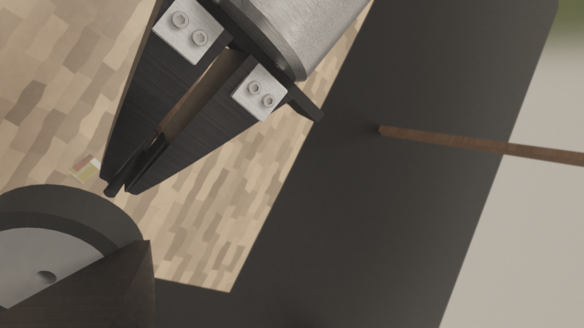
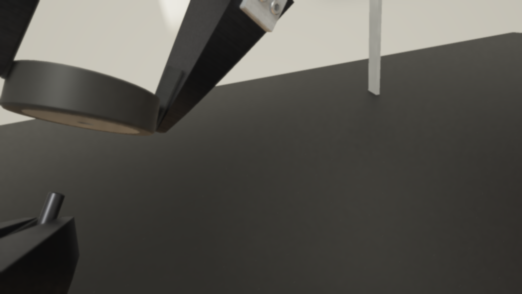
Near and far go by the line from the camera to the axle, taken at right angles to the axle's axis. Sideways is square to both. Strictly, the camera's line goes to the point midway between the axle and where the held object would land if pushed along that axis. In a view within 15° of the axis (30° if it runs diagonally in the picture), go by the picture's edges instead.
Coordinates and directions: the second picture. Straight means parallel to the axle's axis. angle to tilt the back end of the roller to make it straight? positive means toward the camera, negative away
-10°
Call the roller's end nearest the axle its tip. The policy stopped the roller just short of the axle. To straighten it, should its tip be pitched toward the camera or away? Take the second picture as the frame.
Its tip should be pitched toward the camera.
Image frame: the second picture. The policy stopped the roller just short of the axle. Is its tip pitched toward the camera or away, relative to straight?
Its tip is pitched away from the camera.
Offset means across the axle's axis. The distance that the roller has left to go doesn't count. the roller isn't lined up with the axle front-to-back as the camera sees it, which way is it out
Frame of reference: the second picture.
forward, toward the camera
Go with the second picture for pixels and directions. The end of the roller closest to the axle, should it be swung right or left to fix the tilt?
It should be swung left.
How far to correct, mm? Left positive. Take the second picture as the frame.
0.7 mm
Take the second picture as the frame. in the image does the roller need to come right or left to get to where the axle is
left
